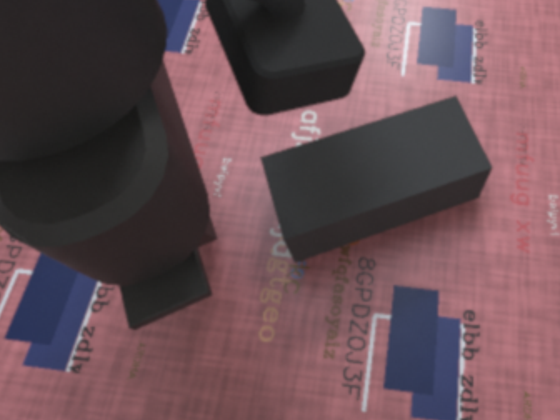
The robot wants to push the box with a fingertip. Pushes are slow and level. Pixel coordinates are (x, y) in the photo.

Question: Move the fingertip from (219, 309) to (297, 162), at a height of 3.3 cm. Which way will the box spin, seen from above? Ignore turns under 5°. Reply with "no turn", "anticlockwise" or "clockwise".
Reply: clockwise

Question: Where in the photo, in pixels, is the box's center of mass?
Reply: (376, 178)

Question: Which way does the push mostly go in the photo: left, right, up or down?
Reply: up
